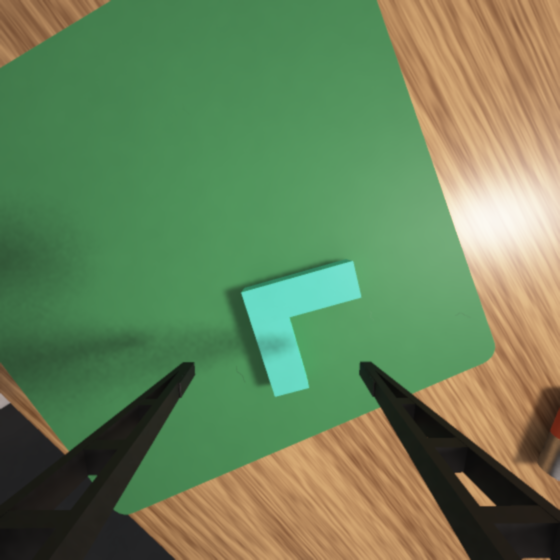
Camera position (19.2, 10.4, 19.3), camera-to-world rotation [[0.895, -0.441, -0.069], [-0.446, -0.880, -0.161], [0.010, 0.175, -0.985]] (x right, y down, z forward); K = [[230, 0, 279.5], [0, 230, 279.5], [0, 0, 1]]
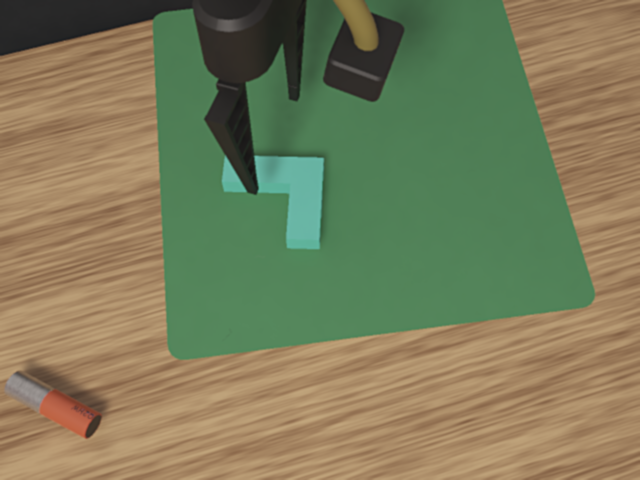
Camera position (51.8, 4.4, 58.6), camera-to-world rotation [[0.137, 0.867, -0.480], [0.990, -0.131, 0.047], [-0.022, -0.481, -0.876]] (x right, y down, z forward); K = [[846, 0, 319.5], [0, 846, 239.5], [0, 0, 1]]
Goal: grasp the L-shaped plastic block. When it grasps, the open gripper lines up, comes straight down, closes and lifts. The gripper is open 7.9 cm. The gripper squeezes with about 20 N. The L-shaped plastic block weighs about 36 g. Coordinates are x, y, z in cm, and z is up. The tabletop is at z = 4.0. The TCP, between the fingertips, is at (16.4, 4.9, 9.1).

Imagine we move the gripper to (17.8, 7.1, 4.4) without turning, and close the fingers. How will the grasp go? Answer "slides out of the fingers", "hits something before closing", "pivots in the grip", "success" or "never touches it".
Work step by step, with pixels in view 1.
Open fingertips: (221, 293) and (340, 293)
Their height above the table: 0.4 cm
Way in: a finger hits the L-shaped plastic block at (345, 292).
Answer: hits something before closing

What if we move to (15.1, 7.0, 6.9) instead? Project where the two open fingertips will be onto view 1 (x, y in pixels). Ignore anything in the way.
(170, 326) and (310, 326)

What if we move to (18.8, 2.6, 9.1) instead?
(260, 387) and (421, 387)
